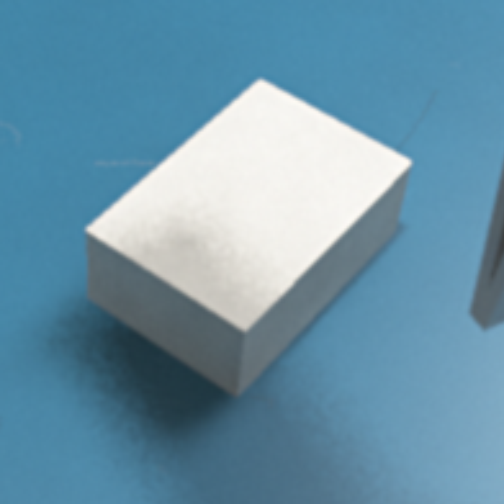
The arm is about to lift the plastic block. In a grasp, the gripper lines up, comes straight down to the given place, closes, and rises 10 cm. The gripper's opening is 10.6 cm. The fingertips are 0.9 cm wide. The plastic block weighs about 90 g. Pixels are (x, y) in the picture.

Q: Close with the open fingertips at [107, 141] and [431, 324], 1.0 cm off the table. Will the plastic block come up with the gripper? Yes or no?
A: Yes
